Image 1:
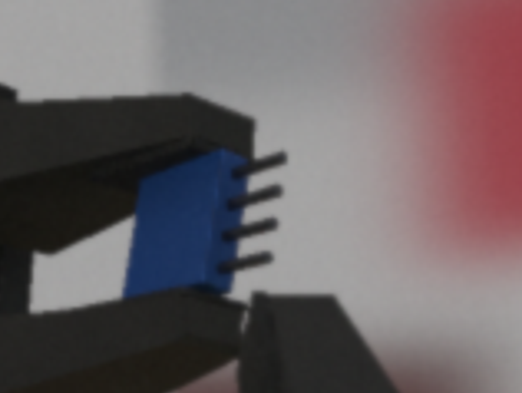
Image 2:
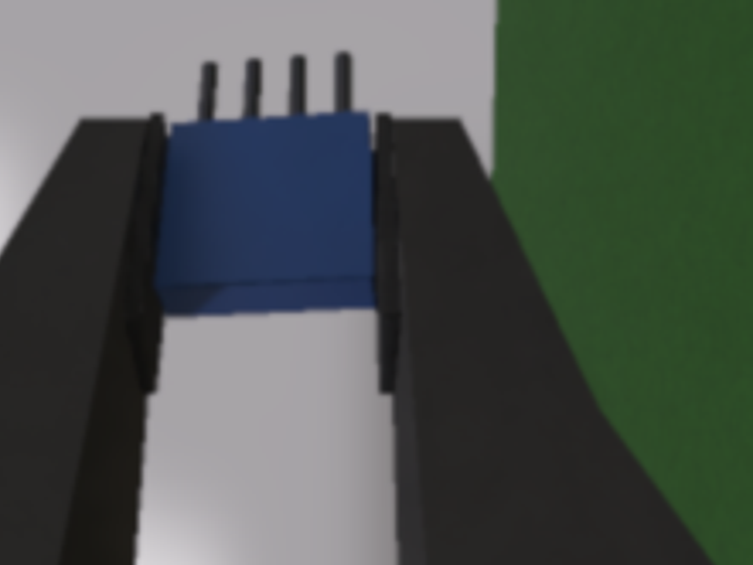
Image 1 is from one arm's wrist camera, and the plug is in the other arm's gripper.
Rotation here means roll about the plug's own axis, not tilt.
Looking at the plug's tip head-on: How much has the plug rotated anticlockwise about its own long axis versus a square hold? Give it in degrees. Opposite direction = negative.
-6
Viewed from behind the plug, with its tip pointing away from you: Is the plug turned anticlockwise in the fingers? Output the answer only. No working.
yes
